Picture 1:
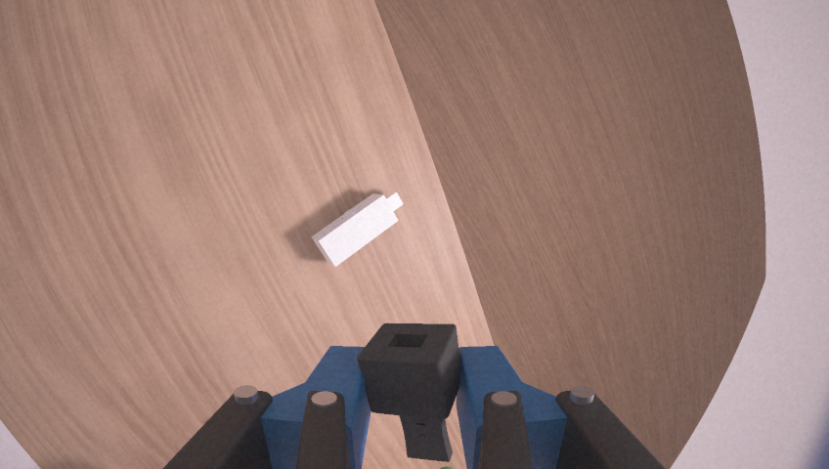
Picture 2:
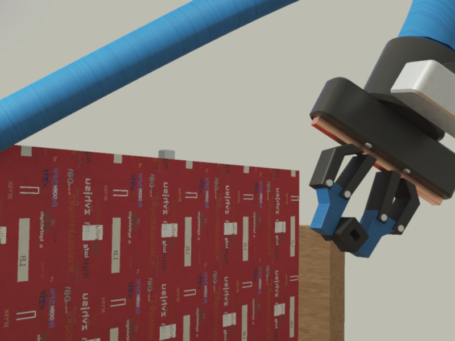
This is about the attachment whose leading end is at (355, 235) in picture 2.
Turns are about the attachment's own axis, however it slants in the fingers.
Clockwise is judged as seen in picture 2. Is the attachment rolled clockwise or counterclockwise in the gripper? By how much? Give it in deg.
Clockwise, 17.9°
